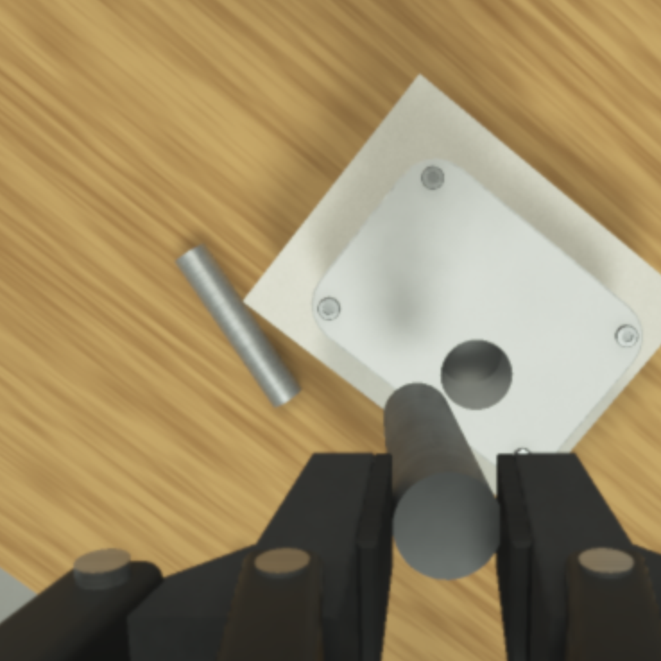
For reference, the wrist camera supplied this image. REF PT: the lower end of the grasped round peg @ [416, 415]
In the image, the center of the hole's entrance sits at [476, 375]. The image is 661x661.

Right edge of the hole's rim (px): [512, 374]
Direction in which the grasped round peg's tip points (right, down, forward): [-0.08, -0.10, 0.99]
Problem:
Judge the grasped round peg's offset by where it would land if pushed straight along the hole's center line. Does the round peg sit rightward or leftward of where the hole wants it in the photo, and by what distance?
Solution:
Leftward, 13.2 mm
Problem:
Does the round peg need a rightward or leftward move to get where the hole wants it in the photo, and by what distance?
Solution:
Rightward, 13.2 mm
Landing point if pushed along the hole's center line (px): [417, 377]
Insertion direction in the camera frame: [-0.03, -0.18, 0.98]
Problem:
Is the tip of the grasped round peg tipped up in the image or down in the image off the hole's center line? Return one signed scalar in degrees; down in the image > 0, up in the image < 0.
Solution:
4
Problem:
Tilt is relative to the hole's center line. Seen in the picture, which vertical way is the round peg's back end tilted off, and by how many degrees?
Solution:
Up, 4°
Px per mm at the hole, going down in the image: 4.4
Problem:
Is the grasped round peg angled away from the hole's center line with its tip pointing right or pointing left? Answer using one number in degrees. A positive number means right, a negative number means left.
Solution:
-3
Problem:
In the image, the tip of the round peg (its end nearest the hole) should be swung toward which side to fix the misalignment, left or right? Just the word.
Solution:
right
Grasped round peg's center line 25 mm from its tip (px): [425, 445]
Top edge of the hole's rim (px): [476, 339]
